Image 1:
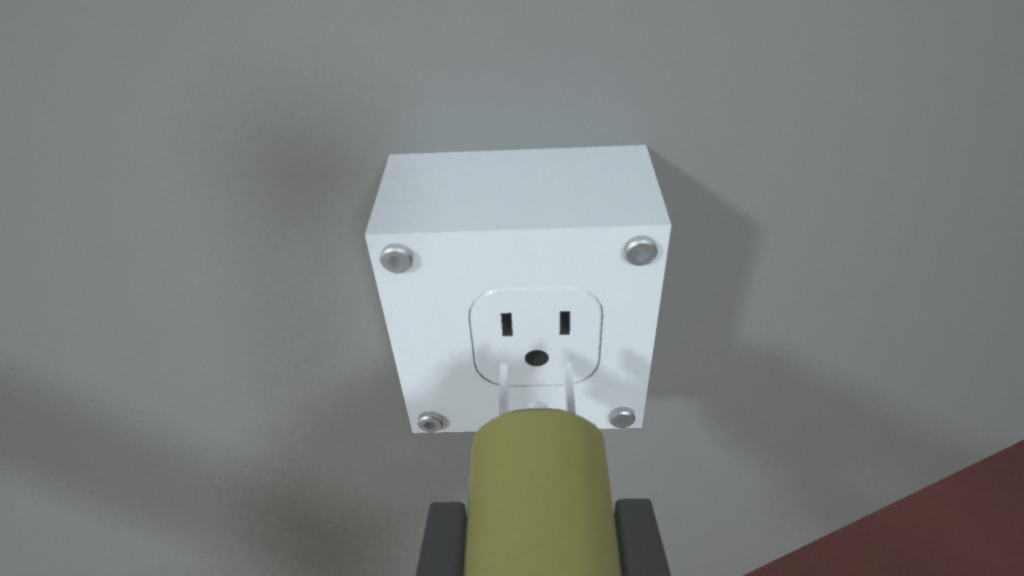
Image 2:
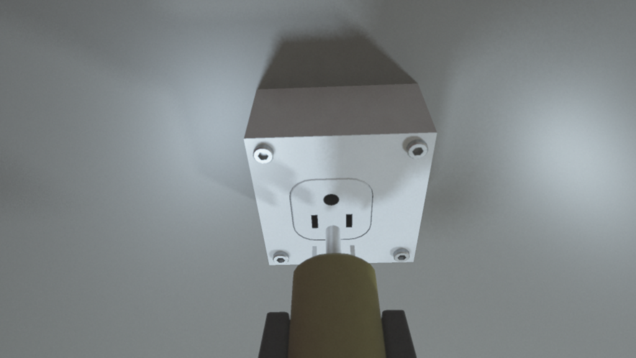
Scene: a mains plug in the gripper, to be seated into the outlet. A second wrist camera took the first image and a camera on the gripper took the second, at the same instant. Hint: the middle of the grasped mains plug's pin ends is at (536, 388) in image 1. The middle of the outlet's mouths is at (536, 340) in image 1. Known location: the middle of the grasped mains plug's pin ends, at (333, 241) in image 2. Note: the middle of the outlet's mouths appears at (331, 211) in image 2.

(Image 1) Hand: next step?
It's lined up and straight, so slide it straight in.
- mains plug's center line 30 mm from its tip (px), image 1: (540, 522)
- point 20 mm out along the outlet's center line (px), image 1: (538, 411)
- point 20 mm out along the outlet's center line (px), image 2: (332, 255)
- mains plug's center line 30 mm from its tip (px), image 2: (335, 324)
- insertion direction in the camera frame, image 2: [0.01, -0.65, 0.76]
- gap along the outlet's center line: 13.9 mm
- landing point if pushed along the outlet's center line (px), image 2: (332, 211)
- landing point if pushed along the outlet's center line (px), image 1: (535, 340)
